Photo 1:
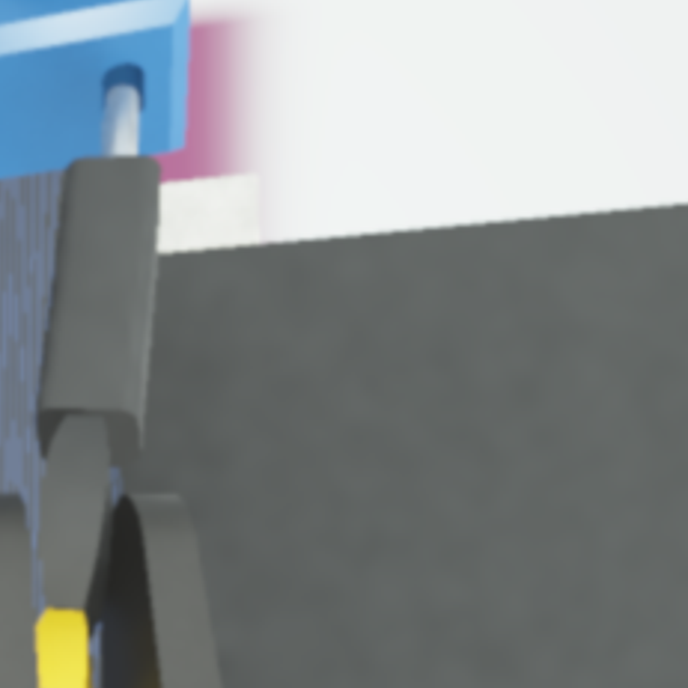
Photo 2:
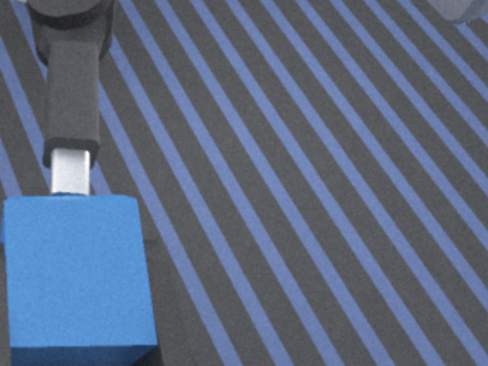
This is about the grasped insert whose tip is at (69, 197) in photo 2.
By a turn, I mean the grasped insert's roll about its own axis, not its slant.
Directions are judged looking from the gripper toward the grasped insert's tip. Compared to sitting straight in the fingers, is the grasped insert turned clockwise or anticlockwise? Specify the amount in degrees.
13° anticlockwise
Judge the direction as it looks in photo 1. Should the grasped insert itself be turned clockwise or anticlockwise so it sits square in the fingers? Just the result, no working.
Clockwise
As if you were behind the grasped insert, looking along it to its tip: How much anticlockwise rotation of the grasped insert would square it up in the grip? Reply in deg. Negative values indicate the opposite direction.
-13
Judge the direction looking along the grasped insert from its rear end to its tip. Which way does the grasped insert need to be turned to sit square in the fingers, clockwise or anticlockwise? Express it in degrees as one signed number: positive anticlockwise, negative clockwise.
-13
